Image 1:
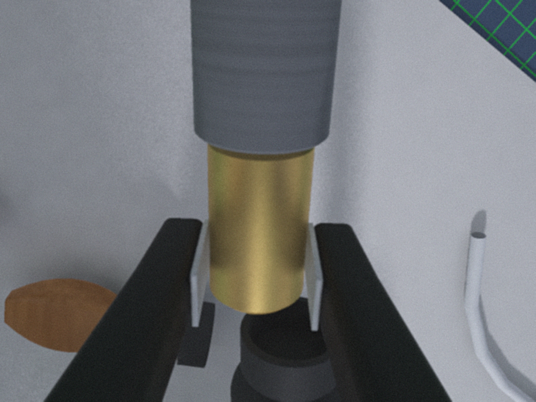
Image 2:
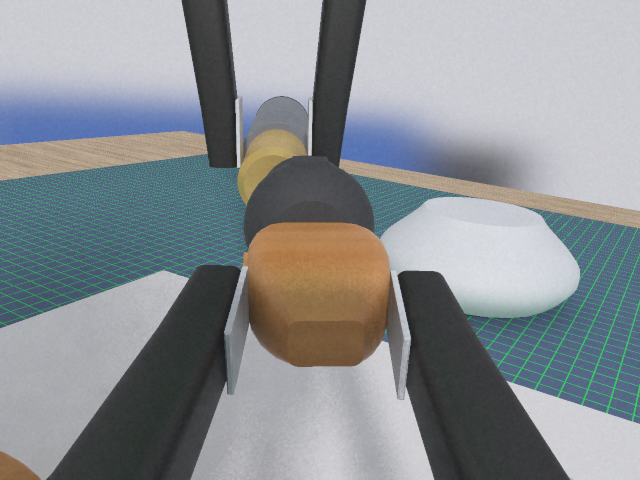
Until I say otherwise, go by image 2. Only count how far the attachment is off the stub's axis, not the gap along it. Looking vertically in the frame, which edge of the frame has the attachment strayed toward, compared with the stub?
The bottom edge

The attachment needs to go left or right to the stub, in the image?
Left

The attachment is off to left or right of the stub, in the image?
Right
